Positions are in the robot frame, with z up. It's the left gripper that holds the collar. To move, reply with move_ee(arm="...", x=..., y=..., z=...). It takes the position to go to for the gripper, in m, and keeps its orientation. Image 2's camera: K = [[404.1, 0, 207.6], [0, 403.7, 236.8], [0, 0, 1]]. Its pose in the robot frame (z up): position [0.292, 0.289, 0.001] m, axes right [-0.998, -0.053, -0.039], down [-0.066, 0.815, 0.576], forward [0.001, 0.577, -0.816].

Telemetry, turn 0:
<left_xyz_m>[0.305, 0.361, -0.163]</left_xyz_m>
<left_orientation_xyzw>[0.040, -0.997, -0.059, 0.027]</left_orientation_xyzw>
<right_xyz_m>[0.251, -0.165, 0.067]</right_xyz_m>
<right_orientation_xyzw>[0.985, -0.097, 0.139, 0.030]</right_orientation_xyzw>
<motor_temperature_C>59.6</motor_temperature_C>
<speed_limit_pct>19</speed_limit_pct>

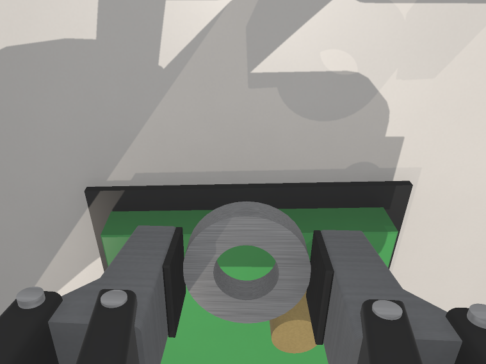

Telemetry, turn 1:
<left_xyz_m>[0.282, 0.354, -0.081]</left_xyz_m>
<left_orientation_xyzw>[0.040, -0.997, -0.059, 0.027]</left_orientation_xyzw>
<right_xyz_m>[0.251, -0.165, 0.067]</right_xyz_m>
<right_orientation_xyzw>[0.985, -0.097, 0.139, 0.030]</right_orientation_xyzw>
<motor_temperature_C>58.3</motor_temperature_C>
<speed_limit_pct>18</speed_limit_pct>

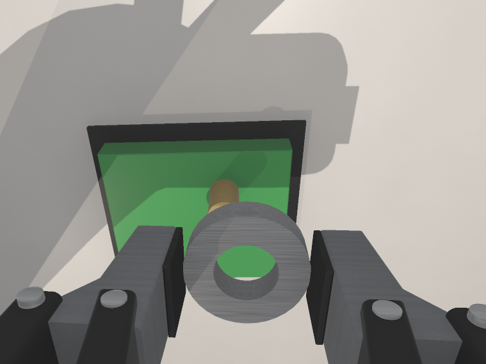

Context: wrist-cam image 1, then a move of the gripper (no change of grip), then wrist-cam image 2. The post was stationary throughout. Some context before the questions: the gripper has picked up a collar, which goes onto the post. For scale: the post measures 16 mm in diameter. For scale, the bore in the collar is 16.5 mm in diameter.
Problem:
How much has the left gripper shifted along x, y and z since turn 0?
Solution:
[-0.023, -0.007, 0.082]
